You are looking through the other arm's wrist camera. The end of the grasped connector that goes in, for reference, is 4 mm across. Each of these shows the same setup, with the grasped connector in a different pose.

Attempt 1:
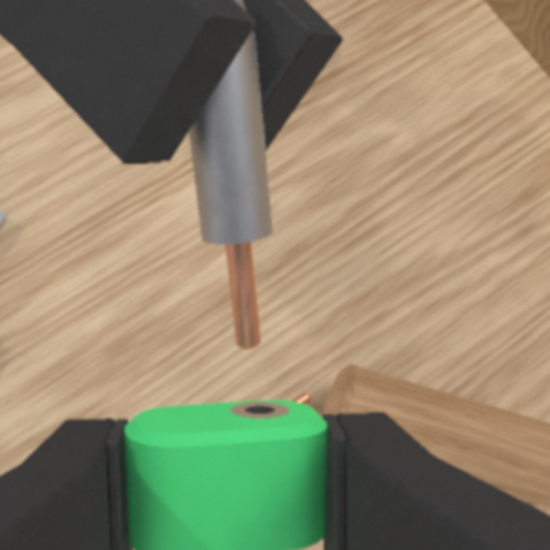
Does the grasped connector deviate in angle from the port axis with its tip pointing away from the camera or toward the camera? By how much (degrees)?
away, 8 degrees
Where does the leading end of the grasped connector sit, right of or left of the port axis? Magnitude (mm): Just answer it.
left, 2 mm
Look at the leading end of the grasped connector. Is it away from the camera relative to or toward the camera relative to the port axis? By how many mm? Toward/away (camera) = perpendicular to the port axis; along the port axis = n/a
away, 3 mm
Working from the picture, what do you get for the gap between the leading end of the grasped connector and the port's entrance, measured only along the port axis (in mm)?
10 mm

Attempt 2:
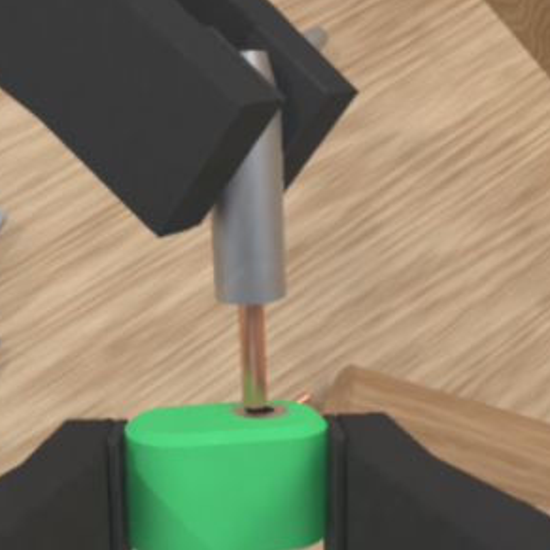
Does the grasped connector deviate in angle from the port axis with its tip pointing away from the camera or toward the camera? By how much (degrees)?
away, 5 degrees
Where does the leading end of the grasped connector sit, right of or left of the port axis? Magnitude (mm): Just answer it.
left, 1 mm
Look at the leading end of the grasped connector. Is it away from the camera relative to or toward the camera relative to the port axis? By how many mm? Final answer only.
away, 1 mm
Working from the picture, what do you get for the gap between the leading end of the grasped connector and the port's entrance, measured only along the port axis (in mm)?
0 mm

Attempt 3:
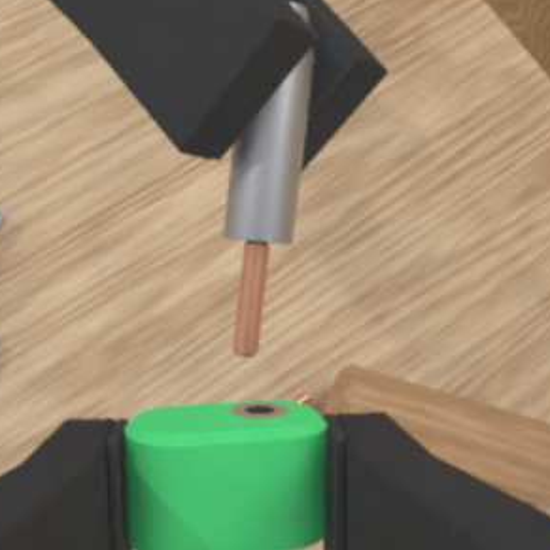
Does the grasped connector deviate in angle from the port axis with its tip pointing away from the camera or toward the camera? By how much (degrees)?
toward, 7 degrees
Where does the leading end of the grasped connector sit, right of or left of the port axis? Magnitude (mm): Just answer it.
left, 2 mm
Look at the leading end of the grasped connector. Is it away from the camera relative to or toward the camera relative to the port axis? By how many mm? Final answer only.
away, 2 mm
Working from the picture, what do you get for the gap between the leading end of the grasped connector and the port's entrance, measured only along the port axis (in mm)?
8 mm
